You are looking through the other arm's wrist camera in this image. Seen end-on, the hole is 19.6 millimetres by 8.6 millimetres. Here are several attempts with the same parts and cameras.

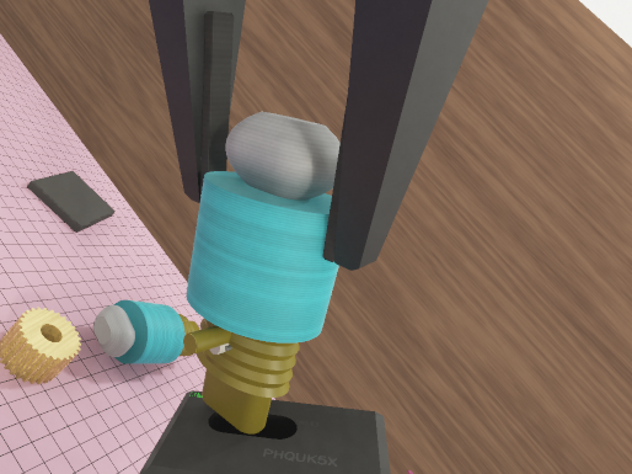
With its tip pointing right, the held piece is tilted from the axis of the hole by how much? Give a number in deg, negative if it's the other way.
-9.3

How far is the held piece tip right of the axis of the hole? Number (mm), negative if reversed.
-4.5

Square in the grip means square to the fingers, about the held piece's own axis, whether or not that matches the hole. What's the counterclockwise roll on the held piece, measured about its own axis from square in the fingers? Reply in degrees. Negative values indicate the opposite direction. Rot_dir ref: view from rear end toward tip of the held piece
-0.4
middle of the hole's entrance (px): [252, 423]
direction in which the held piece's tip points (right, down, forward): [-0.20, 0.92, 0.35]

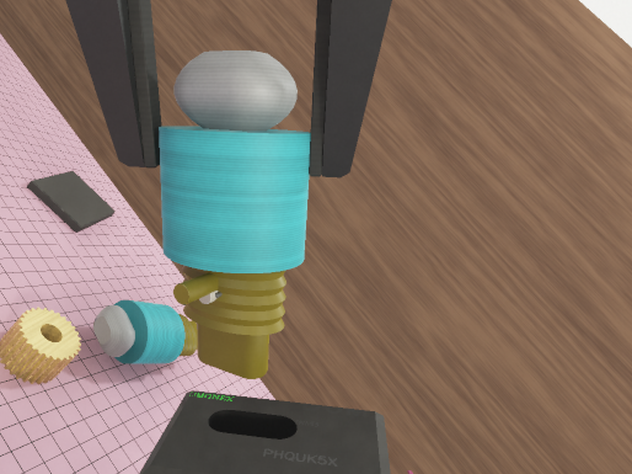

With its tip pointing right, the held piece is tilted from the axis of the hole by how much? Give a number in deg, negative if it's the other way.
0.0

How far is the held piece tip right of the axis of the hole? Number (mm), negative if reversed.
-4.8

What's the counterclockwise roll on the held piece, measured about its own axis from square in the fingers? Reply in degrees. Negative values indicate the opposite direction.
-24.0
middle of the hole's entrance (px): [252, 423]
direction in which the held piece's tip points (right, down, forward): [-0.03, 0.95, 0.33]

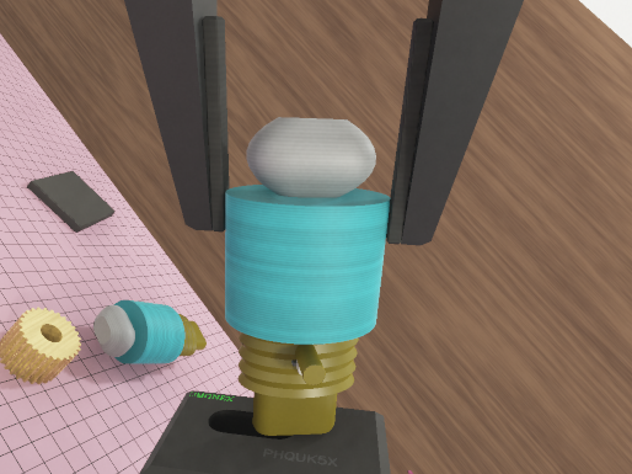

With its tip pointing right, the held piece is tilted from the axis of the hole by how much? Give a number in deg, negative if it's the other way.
0.0

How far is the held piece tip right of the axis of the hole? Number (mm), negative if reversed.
8.9

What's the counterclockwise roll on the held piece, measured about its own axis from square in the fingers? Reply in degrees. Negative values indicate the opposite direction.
14.9
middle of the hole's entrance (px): [252, 423]
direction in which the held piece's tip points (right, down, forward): [-0.03, 0.95, 0.33]

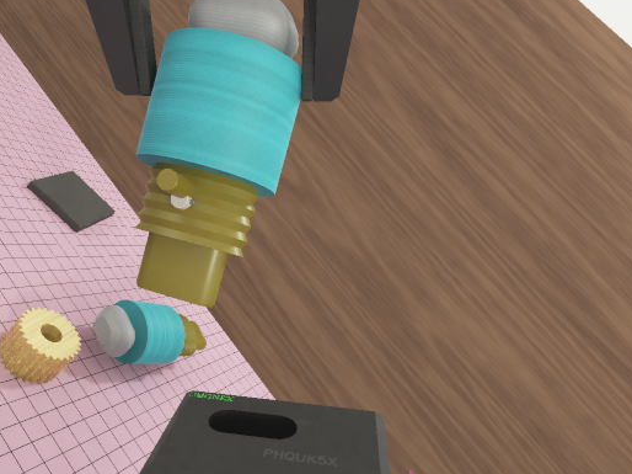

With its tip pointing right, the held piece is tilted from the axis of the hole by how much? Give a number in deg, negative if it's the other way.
-14.8

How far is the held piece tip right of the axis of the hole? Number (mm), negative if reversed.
-16.6

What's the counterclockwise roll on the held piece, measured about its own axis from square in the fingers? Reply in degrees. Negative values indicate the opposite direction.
-6.5
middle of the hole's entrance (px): [252, 423]
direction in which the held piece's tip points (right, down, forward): [-0.26, 0.97, 0.03]

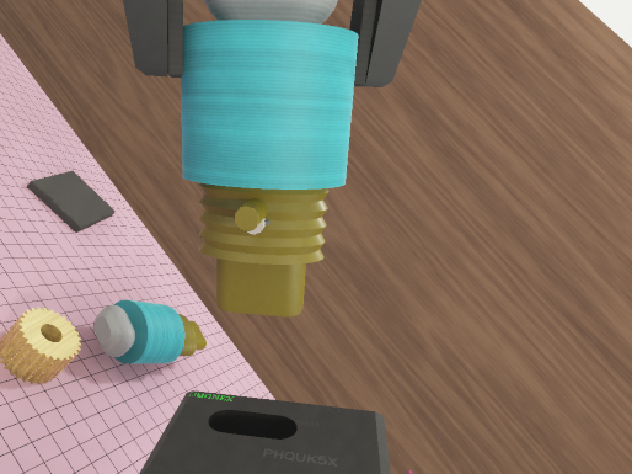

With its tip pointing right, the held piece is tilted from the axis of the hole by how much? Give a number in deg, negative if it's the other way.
-0.2

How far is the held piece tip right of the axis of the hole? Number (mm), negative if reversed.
0.6

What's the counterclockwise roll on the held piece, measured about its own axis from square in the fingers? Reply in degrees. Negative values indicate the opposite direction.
-22.6
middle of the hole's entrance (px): [252, 423]
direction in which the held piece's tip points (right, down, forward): [-0.04, 0.95, 0.32]
